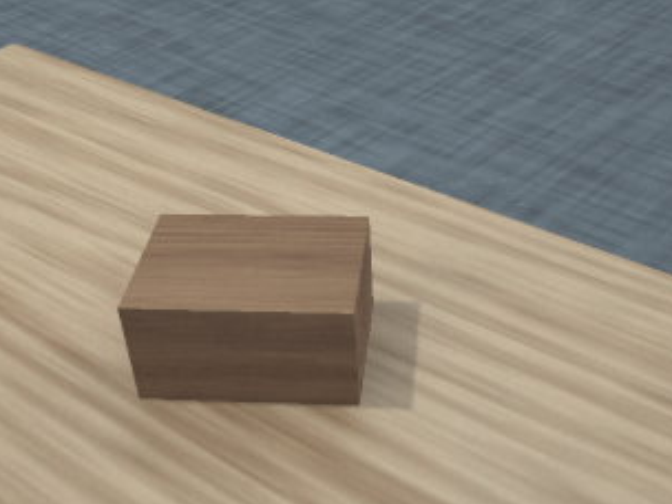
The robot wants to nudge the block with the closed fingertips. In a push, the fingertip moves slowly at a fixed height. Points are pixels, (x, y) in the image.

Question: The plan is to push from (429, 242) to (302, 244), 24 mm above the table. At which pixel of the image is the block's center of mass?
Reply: (256, 306)

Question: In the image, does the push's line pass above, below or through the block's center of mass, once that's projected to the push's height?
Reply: Above it

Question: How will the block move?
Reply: It slides, and turns counterclockwise by about 25° (seen from above).
